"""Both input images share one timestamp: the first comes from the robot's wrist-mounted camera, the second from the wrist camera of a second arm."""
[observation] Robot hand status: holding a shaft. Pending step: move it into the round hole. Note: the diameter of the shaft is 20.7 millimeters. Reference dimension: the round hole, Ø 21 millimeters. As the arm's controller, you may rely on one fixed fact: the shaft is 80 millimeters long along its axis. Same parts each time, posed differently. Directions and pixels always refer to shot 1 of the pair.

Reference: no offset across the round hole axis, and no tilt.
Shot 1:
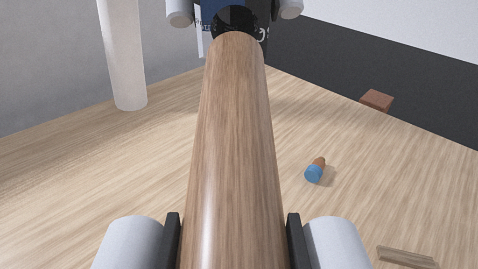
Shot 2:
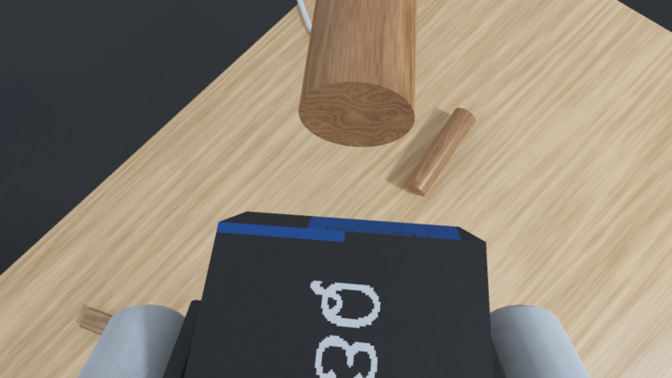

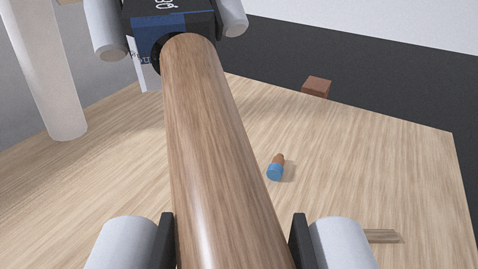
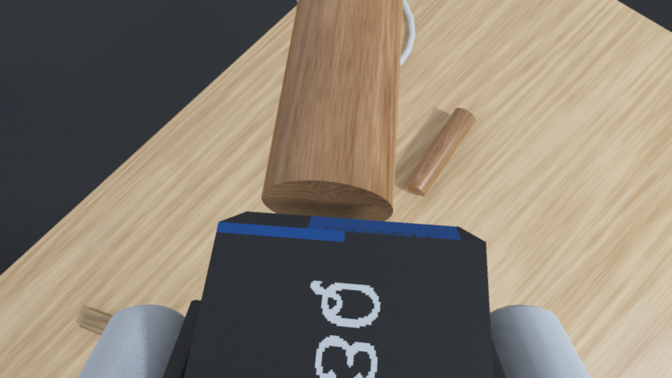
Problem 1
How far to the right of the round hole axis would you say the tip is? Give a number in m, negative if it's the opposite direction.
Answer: 0.003
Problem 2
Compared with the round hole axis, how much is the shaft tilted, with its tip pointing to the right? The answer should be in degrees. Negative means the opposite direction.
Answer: 0
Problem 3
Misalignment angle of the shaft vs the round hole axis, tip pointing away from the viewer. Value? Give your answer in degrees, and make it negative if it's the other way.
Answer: 0
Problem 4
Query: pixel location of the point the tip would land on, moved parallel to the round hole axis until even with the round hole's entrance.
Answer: (187, 53)

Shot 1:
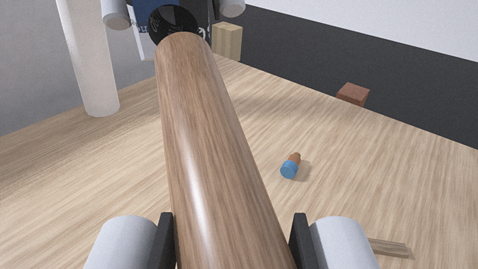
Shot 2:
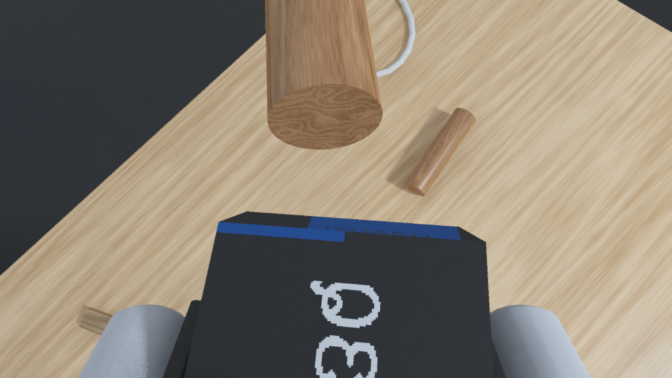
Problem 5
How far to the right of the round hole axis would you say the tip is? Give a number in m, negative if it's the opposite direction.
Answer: 0.005
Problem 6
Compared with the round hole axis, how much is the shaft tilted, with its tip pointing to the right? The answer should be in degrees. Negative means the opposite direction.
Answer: -10
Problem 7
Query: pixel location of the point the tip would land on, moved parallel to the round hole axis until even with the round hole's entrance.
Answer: (187, 31)

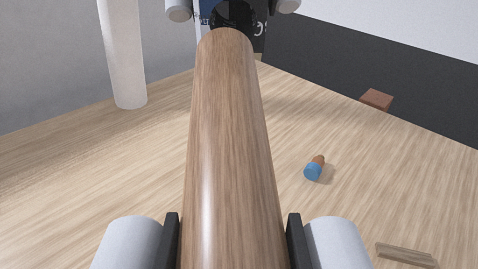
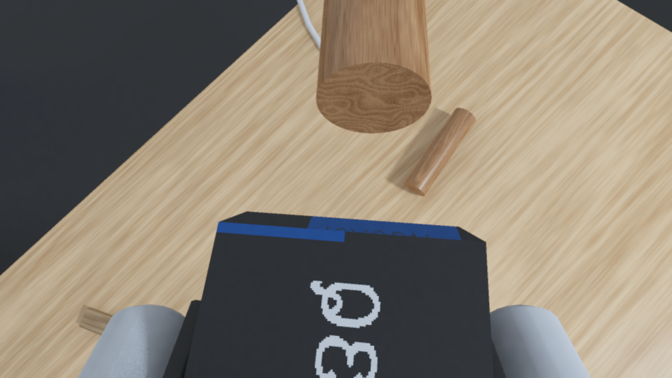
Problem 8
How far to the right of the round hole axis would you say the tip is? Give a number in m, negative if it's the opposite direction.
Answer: -0.003
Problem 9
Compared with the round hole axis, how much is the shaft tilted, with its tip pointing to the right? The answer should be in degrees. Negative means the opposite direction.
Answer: -3
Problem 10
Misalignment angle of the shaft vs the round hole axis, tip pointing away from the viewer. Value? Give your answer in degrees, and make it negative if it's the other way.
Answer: -1
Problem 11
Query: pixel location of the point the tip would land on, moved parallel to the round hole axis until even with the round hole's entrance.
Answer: (226, 23)
